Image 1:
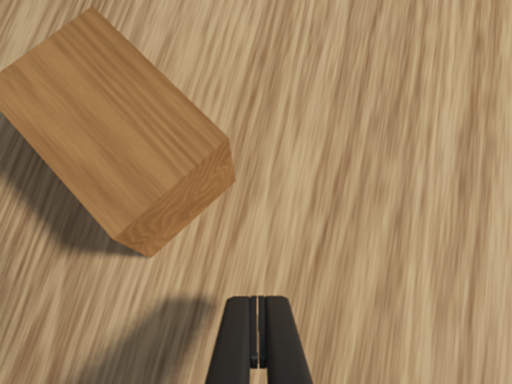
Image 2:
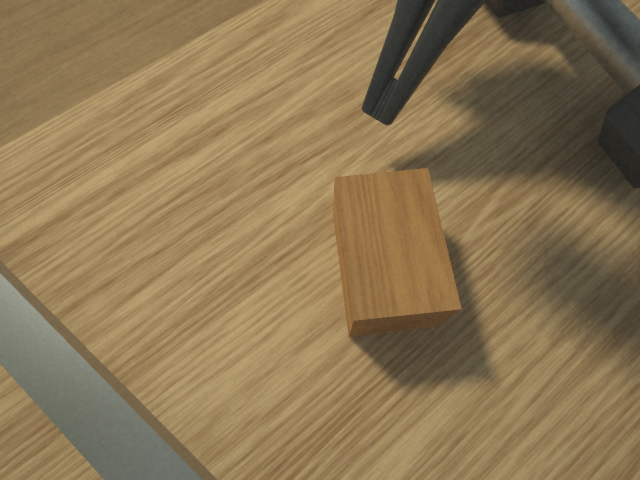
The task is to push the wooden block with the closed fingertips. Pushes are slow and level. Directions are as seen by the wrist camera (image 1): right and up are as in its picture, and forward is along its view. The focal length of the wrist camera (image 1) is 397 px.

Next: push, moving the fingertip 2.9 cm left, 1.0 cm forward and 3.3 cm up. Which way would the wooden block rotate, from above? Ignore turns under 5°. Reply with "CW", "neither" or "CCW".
neither

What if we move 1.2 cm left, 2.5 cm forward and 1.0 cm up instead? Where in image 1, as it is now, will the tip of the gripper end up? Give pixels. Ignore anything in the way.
(222, 250)

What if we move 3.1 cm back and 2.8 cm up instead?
(259, 202)
